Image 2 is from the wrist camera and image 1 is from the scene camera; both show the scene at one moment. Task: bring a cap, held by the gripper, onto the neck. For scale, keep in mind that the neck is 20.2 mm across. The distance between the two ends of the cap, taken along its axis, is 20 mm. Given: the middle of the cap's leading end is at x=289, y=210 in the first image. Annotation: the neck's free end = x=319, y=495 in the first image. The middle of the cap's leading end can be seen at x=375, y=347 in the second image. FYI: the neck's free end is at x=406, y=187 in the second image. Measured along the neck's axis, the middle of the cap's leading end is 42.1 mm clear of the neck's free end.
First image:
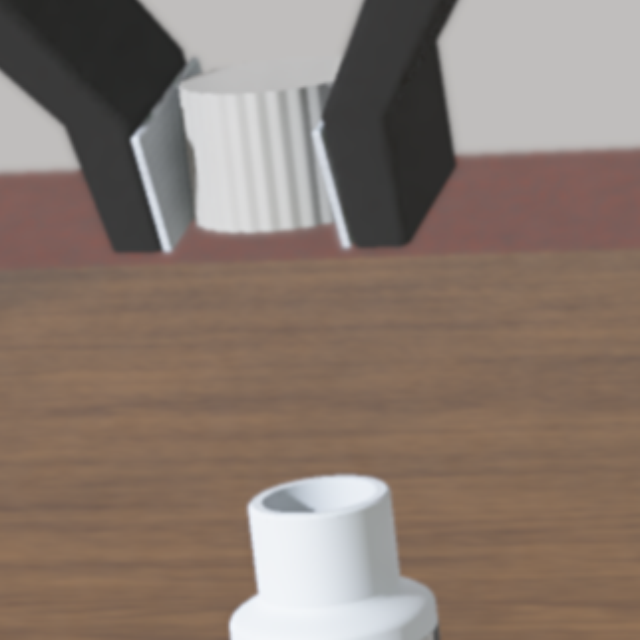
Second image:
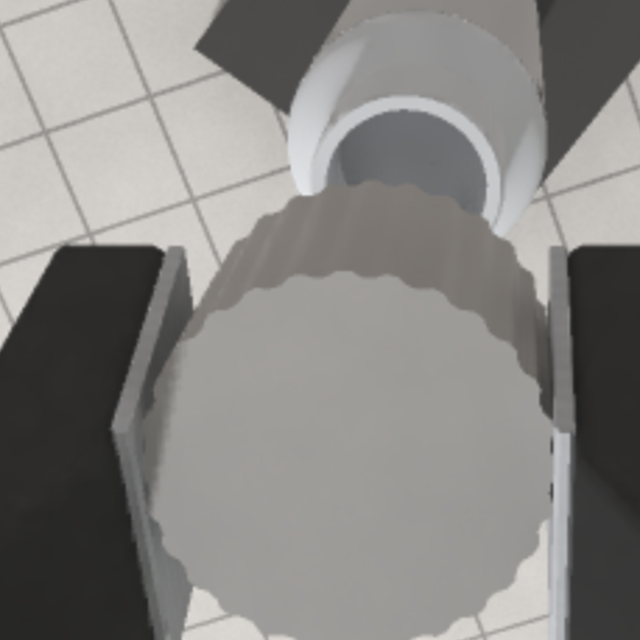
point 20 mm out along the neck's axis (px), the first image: x=303, y=361
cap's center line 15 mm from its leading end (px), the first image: x=277, y=106
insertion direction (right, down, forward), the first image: [0.09, 0.98, 0.18]
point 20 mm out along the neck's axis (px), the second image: x=390, y=252
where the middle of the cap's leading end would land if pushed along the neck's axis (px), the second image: x=411, y=187
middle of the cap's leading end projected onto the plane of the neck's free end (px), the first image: x=322, y=495
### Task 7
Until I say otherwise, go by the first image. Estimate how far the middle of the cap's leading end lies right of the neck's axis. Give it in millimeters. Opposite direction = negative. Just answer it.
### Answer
0.5
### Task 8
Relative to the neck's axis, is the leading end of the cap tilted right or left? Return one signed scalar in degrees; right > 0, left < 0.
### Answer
0
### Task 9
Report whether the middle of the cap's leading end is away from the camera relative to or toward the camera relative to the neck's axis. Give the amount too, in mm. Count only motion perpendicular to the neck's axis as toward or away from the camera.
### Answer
toward, 0.2 mm
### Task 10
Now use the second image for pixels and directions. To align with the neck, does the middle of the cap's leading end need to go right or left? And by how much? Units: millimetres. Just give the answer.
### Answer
left, 0.5 mm
